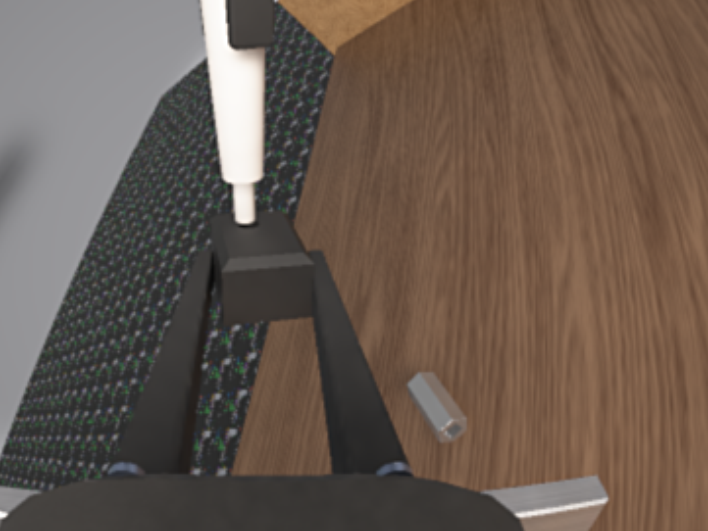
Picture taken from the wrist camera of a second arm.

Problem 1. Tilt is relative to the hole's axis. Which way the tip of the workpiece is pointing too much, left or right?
It points too much to the right.

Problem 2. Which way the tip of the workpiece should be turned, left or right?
It should be turned to the left.

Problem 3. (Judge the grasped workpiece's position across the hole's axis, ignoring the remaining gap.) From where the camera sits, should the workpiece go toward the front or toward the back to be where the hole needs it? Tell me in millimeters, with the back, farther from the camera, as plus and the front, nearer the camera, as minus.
-2 mm

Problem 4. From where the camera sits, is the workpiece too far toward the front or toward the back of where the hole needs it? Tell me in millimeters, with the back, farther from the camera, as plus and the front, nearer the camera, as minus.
+2 mm

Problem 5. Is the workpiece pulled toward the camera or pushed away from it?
pushed

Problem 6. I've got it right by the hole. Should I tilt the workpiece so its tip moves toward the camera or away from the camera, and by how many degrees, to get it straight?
Tip toward the camera, 3°

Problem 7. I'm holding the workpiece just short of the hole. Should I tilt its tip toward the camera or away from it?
Toward the camera.

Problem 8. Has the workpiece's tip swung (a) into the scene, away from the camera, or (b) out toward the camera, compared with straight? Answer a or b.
a
